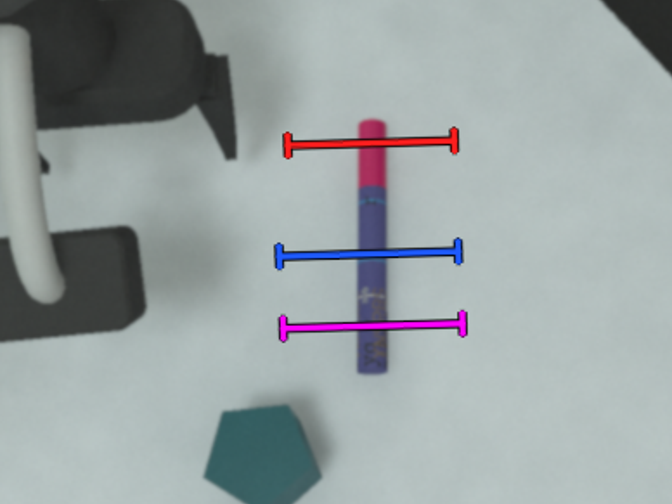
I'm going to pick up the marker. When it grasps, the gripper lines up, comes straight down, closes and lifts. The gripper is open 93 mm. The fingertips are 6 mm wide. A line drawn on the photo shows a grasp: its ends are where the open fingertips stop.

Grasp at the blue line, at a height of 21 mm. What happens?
The fingers miss it, and close on air.
